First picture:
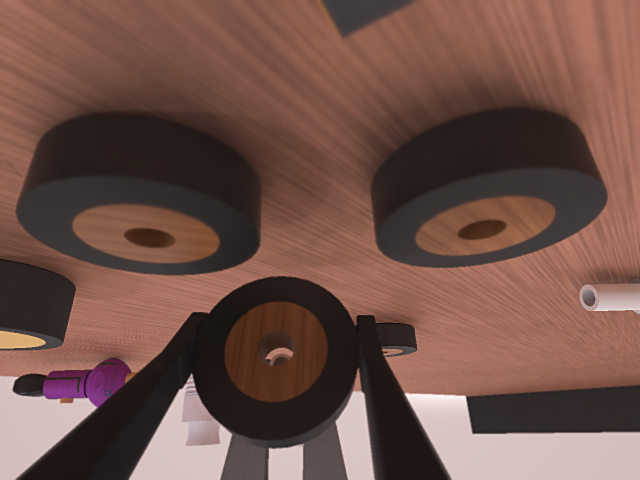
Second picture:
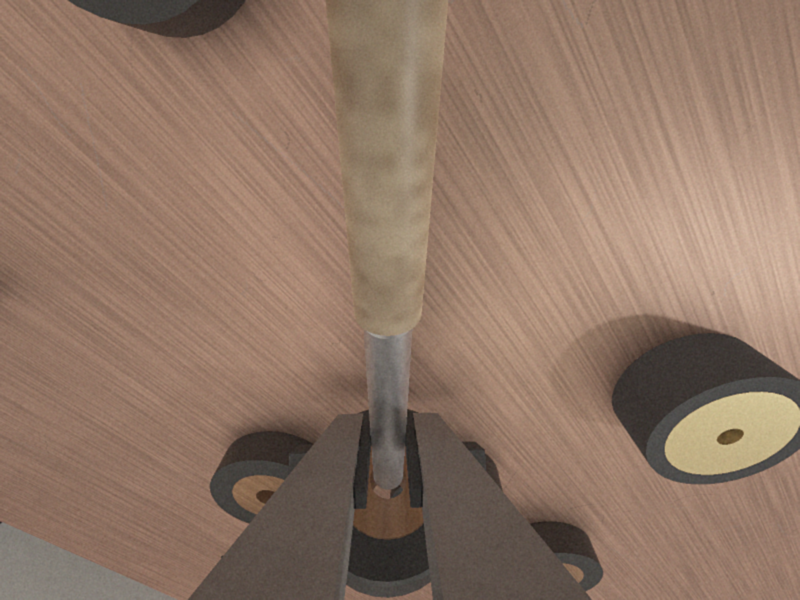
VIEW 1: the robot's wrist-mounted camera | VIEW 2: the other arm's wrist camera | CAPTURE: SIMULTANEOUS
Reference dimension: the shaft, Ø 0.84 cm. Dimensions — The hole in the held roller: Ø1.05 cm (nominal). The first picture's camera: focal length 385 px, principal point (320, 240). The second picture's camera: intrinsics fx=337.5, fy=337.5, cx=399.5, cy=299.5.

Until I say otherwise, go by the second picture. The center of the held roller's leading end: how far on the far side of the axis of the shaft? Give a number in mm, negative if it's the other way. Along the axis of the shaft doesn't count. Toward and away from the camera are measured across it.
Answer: 0
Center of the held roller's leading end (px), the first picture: (280, 364)
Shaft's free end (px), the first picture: (281, 364)
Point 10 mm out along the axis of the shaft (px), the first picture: (278, 353)
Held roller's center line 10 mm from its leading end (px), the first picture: (277, 352)
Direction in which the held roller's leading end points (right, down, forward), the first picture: [0.01, 0.59, 0.81]
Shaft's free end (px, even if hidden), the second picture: (388, 476)
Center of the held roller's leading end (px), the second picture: (388, 478)
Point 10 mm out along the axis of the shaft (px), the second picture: (388, 490)
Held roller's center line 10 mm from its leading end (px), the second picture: (388, 492)
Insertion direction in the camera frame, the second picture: [0.02, -0.76, -0.65]
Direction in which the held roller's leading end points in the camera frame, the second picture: [0.02, -0.76, -0.65]
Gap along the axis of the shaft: 1 mm
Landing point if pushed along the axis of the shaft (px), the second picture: (388, 477)
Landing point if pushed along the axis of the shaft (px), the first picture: (281, 365)

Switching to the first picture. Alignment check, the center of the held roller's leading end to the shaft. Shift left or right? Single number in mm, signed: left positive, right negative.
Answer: 0
